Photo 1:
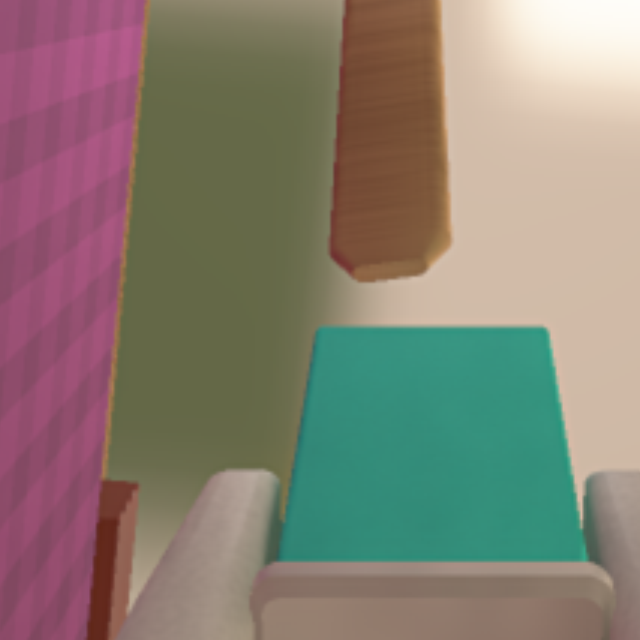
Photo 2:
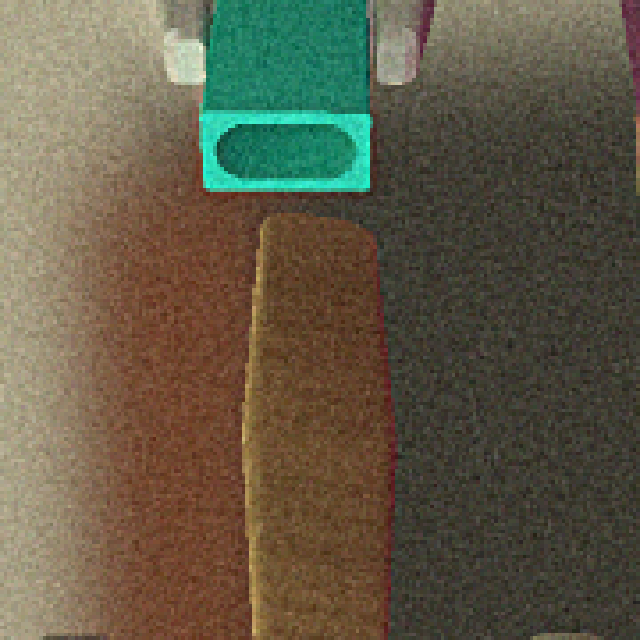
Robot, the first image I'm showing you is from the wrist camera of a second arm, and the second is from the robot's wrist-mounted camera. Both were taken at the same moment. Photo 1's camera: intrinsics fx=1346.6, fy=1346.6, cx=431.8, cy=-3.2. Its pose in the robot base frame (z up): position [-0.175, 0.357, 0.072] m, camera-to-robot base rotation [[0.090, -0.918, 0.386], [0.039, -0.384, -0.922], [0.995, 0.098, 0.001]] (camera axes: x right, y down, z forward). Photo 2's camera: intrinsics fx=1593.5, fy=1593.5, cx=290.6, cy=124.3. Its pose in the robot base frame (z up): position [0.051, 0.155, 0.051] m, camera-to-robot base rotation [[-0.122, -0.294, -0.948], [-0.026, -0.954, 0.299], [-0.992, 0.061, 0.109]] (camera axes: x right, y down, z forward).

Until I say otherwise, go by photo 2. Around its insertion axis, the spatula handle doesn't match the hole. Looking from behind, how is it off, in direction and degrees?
Clockwise by 9°

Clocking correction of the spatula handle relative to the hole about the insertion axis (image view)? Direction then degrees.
CCW 9 deg

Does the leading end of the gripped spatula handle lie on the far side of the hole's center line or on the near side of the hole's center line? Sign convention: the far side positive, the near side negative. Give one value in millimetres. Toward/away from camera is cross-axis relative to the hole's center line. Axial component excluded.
-3

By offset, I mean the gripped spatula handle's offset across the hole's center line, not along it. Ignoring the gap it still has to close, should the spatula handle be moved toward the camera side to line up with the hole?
No
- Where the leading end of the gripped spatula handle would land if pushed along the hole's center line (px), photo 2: (320, 136)
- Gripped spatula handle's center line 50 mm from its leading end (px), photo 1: (392, 23)
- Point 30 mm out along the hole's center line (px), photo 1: (432, 253)
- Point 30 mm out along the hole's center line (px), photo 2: (277, 295)
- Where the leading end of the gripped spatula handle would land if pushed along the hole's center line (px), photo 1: (384, 361)
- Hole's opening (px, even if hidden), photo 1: (432, 385)
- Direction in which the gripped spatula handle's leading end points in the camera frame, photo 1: [0.02, 0.55, -0.84]

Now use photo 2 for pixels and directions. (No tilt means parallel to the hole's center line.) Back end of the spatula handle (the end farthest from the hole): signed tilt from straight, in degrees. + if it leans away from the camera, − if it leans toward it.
-18°

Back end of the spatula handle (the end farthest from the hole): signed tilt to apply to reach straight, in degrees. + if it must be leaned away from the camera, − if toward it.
18°
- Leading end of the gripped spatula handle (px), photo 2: (318, 226)
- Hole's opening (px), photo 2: (285, 152)
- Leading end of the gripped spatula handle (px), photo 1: (390, 271)

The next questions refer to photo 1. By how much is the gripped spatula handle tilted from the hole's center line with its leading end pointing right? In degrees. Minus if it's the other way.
2

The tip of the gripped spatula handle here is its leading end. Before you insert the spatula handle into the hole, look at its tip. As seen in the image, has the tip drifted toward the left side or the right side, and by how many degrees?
The right side, 2 degrees

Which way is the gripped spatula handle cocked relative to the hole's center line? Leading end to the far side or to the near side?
Far side

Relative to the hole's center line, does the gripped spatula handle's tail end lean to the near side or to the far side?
Near side
